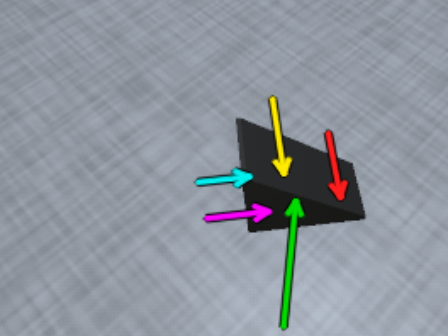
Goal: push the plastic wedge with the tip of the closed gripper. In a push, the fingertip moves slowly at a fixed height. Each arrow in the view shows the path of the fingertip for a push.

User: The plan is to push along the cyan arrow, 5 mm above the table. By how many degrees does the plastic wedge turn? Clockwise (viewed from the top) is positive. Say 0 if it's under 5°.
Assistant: 20
